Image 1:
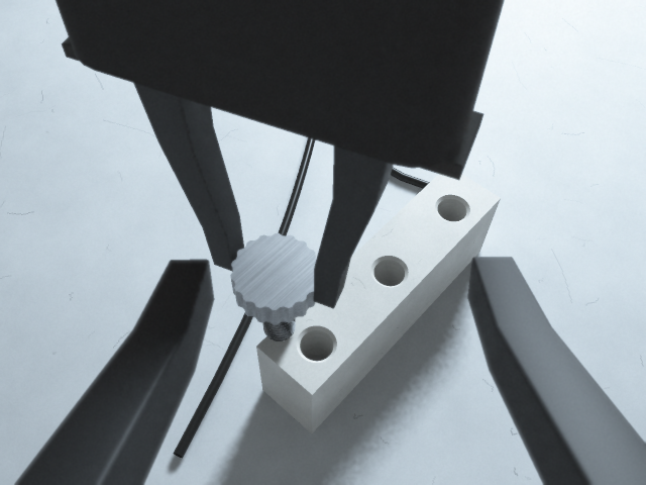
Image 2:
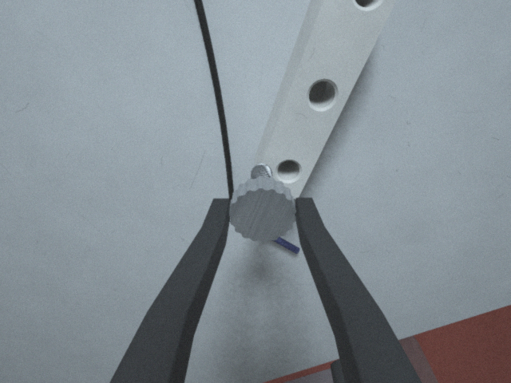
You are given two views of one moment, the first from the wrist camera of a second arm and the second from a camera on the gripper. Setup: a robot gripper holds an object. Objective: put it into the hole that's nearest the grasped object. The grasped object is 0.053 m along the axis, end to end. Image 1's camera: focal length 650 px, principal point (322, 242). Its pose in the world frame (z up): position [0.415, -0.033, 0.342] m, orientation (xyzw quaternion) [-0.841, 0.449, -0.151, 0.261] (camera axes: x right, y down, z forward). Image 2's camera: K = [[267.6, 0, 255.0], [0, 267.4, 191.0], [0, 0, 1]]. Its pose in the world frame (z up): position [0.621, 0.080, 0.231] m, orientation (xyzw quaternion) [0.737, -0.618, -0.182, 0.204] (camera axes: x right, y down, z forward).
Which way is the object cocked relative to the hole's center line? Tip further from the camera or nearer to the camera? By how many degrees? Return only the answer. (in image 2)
0 degrees

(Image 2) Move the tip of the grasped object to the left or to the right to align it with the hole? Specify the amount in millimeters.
19.9 mm right

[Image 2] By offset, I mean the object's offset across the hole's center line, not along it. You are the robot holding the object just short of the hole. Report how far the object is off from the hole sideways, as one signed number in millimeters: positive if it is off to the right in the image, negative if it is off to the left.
-19.9 mm

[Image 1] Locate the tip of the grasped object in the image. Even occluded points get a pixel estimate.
(279, 327)

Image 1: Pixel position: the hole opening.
(316, 343)

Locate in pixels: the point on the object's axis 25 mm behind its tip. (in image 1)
(277, 303)

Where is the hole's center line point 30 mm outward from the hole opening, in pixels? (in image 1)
(317, 314)

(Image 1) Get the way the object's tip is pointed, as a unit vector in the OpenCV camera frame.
[-0.02, 0.57, 0.82]

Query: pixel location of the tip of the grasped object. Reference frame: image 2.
(261, 172)

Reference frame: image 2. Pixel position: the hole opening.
(288, 171)

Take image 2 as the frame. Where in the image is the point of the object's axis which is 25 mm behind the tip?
(262, 190)

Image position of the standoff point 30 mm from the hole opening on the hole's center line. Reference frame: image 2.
(292, 193)

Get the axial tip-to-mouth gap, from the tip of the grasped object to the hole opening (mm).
1.4

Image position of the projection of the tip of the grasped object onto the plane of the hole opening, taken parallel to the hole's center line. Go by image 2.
(261, 171)

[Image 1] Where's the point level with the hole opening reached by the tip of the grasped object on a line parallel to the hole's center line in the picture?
(279, 329)
